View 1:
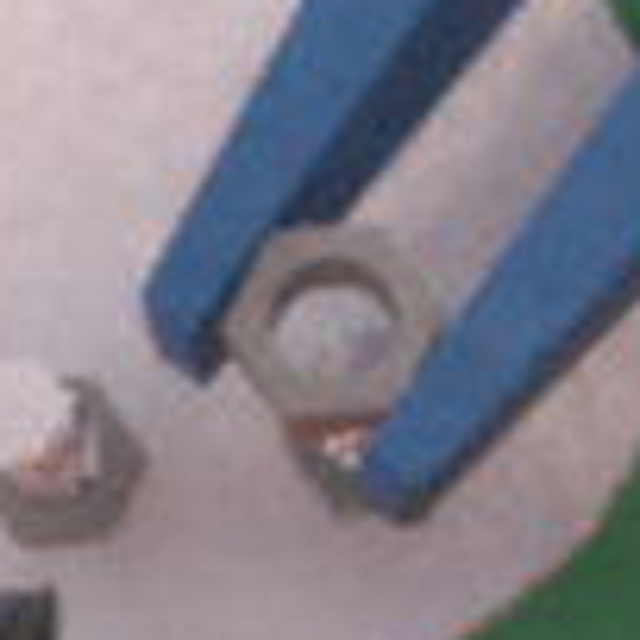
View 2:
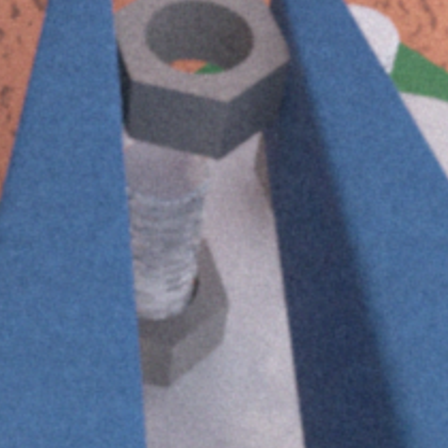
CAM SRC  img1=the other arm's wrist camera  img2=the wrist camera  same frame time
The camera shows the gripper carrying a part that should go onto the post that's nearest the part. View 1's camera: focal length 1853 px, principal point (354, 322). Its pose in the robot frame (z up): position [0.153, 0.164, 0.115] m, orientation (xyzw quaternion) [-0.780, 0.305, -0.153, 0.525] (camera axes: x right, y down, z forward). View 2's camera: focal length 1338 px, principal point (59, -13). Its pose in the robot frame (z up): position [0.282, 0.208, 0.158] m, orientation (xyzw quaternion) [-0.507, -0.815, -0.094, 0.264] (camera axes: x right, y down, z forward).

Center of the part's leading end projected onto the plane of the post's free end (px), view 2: (185, 155)

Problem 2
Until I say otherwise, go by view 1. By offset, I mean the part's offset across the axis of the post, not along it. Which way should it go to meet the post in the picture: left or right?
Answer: Right

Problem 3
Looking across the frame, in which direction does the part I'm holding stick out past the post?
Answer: To the left.
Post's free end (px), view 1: (369, 373)
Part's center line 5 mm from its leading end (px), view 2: (196, 61)
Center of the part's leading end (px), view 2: (192, 96)
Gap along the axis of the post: 9 mm
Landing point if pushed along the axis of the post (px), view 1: (337, 372)
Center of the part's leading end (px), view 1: (335, 346)
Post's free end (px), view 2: (163, 166)
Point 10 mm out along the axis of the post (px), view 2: (170, 99)
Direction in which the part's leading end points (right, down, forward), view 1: [0.01, 0.28, 0.96]

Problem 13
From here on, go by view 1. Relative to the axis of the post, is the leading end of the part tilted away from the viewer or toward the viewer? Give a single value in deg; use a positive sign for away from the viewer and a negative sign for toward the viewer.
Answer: 0
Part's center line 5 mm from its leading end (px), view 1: (334, 330)

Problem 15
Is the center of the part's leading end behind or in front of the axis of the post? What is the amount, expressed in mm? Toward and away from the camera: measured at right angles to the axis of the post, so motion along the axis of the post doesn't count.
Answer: 0 mm

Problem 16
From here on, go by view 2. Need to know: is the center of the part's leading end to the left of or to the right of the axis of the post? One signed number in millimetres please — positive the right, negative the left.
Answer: 2

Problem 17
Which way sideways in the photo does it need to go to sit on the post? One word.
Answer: left
